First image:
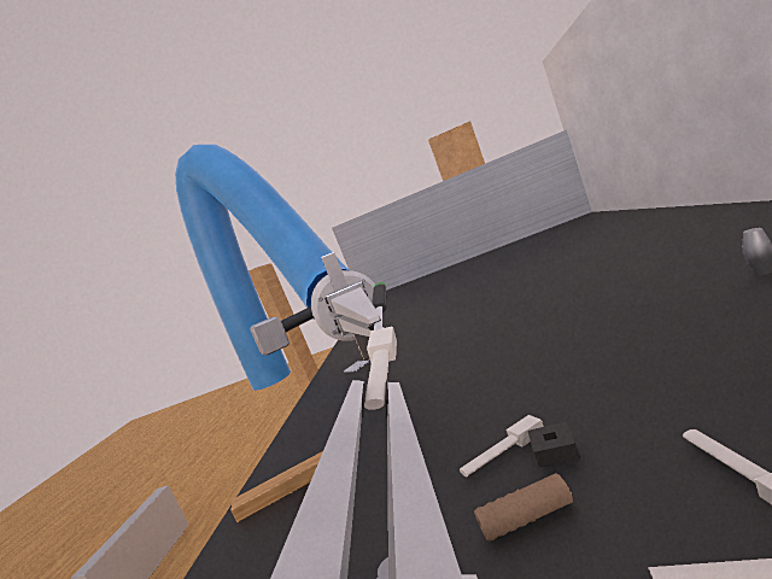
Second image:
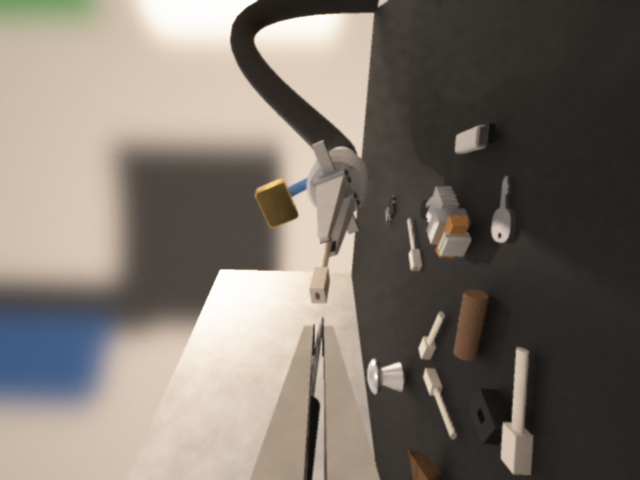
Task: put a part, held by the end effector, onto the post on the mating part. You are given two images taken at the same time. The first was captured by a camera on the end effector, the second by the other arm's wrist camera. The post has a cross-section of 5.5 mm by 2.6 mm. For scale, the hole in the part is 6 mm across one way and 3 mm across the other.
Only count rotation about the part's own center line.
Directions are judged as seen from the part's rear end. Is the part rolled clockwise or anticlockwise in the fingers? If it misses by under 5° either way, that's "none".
anticlockwise
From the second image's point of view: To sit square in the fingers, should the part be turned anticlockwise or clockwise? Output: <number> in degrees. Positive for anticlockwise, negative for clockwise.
17
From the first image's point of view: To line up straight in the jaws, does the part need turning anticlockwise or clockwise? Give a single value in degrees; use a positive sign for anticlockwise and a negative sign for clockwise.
-17
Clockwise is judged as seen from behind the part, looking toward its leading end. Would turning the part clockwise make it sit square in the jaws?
yes
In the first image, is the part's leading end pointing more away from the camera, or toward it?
away
